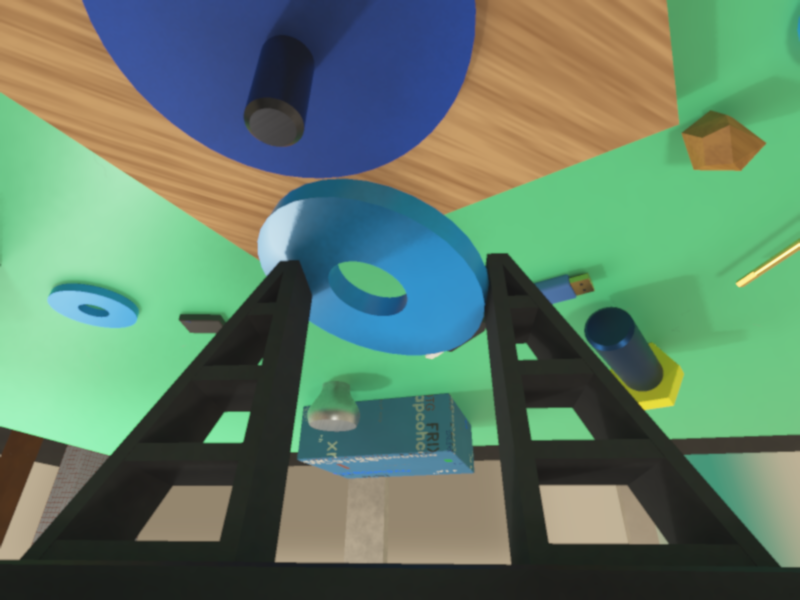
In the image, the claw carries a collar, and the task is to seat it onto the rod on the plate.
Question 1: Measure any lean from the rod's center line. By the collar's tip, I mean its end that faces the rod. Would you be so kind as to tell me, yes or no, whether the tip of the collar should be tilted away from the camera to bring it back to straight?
No
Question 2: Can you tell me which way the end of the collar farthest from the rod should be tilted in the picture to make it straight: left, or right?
Right
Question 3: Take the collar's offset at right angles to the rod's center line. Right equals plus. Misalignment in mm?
24.0 mm
